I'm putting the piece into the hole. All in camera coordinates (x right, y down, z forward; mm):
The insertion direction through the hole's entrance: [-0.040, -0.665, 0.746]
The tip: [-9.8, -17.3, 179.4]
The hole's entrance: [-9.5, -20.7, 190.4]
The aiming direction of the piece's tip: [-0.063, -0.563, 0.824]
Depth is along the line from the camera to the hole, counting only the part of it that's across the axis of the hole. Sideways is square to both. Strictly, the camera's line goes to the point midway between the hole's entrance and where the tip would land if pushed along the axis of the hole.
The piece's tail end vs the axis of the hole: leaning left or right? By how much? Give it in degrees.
right, 1 degree
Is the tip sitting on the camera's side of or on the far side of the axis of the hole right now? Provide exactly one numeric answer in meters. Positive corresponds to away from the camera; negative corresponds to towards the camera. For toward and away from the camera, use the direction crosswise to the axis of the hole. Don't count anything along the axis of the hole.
-0.0047
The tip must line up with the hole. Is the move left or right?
right
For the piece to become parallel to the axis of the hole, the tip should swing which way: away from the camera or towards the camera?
towards
